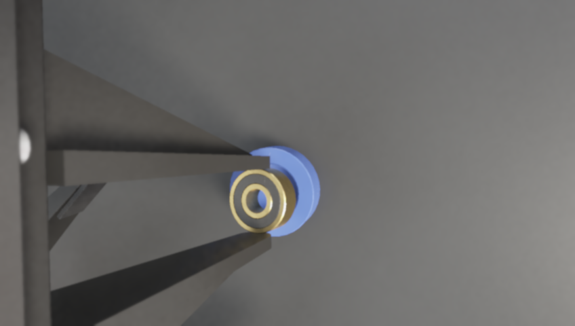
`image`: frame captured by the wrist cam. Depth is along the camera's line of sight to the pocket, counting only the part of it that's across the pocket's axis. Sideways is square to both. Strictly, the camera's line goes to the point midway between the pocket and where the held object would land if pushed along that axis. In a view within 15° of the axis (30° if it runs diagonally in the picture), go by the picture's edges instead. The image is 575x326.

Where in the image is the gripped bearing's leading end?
[268, 198]
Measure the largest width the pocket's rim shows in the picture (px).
57 px
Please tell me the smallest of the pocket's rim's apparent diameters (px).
52 px
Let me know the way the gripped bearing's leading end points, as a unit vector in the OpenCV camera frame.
[0.44, -0.02, 0.90]
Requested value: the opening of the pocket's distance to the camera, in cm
14.4 cm
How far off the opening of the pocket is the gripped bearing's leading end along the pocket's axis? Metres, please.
0.0124 m
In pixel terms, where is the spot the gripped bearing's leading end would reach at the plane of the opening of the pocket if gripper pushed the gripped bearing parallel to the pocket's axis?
[279, 192]
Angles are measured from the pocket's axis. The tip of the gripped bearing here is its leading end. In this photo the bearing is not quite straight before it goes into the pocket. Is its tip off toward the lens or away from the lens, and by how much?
Toward the lens, 5°
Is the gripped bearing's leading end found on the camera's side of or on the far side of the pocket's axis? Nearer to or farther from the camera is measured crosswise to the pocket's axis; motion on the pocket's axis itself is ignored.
Camera's side
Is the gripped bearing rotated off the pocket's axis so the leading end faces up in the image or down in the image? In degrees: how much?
Down, 8 degrees
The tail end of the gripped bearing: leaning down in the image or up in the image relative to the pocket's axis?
Up
